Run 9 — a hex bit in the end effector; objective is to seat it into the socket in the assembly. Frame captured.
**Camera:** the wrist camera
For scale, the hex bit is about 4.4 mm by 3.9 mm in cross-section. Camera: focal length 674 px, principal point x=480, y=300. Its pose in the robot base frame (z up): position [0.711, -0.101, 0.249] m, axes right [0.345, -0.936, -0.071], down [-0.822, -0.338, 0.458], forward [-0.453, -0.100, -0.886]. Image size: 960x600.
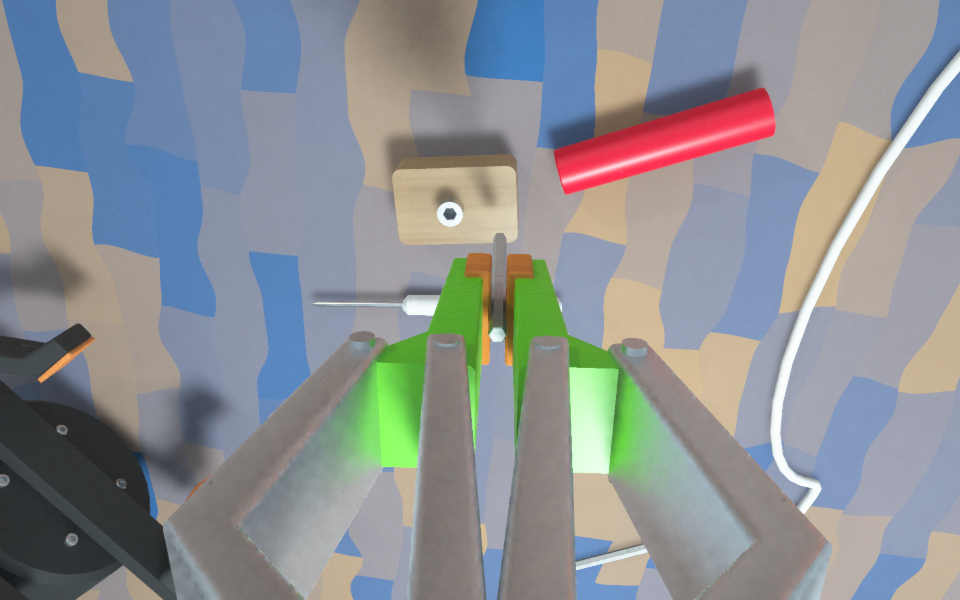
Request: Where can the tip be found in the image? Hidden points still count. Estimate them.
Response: x=499, y=238

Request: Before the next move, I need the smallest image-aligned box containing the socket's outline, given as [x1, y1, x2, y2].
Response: [443, 208, 456, 220]

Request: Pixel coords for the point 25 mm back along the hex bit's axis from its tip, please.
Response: x=499, y=261

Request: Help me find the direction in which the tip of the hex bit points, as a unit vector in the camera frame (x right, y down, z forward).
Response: [0.03, -0.37, 0.93]

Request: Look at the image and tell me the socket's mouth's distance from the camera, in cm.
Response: 23.6 cm

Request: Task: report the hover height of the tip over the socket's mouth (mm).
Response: 8.7

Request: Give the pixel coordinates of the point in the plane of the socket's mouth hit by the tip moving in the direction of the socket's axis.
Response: x=501, y=228

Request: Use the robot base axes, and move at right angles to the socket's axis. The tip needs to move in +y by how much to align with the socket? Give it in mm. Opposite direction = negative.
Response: 18.4

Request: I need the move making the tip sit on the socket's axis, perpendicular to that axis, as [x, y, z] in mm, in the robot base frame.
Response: [-1.7, 18.4, 0.0]

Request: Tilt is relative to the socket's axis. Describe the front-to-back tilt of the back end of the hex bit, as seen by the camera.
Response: Leaning toward the camera

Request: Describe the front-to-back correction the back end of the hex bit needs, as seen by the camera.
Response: Leaning away from the camera

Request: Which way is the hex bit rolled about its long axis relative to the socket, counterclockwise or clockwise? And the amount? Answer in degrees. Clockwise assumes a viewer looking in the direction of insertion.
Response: 3° clockwise

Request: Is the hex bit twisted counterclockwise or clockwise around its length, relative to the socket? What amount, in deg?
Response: 3° clockwise

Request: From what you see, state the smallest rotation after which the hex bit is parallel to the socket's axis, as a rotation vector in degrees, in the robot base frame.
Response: [0, -6, 0]

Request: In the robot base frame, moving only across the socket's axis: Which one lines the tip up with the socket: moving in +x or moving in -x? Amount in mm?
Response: 1.7 mm -x

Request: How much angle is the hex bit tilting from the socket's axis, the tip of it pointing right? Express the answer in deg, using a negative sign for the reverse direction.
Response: -1

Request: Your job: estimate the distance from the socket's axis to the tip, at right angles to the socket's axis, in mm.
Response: 18.5
